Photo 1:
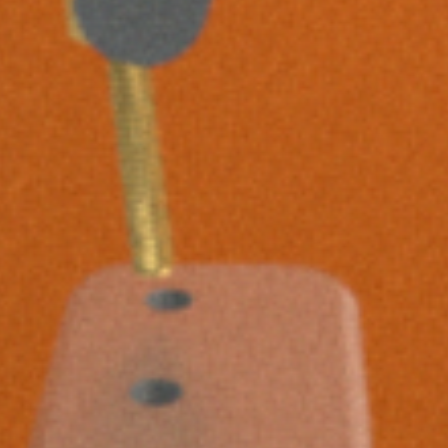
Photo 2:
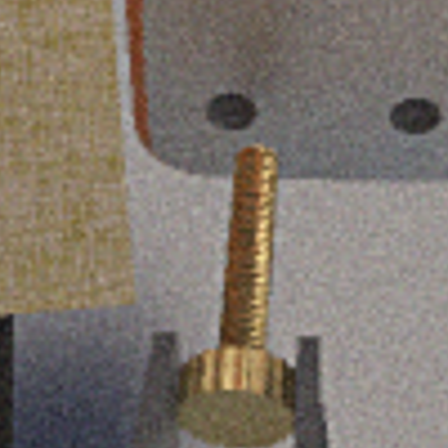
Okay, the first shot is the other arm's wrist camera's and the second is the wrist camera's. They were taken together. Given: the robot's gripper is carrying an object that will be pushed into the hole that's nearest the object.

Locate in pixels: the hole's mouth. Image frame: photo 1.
x=169, y=300

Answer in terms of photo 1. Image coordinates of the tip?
x=153, y=268

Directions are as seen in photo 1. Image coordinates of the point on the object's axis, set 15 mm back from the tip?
x=138, y=148

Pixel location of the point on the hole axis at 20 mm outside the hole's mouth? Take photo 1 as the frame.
x=166, y=145

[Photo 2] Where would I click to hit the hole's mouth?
x=231, y=111

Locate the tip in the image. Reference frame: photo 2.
x=257, y=158

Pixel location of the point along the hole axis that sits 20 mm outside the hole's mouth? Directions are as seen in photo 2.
x=220, y=241

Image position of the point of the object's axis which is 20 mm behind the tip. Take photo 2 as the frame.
x=245, y=305

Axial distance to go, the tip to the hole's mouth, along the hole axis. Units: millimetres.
6 mm

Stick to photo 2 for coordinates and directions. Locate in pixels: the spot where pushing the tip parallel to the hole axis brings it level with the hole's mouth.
x=259, y=122

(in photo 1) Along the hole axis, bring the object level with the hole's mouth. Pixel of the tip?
x=155, y=312

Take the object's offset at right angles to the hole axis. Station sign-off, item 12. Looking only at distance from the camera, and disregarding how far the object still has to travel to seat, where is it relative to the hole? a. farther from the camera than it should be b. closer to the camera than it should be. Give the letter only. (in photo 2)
a

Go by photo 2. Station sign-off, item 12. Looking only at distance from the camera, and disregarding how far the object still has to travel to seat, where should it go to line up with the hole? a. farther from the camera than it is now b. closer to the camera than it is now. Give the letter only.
b

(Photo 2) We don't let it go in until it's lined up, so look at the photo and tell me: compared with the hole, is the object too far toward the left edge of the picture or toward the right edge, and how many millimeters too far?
Toward the right edge, 3 mm

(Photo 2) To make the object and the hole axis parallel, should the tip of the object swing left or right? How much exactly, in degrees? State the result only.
1° left

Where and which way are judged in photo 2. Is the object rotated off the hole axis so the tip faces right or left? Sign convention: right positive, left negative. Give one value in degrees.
1

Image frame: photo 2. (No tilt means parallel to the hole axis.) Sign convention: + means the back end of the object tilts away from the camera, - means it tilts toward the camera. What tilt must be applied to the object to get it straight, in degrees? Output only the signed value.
-6

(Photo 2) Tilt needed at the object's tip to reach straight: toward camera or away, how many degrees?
Away, 6°
